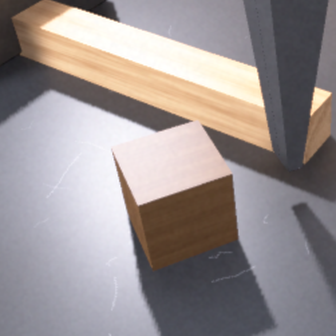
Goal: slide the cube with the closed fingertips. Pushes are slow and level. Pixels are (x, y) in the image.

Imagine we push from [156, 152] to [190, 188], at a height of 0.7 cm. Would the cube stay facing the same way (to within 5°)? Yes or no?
No
